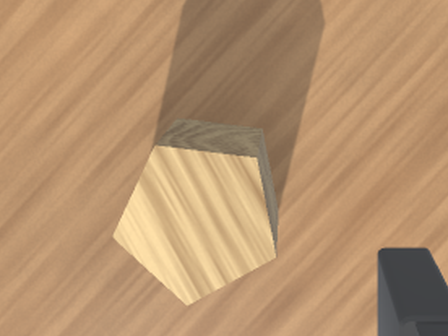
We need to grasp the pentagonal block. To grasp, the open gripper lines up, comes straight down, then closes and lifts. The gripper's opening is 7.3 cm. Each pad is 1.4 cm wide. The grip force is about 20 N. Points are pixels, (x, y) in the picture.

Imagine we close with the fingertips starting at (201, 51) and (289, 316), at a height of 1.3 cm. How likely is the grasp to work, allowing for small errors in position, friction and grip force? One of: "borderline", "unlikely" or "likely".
likely
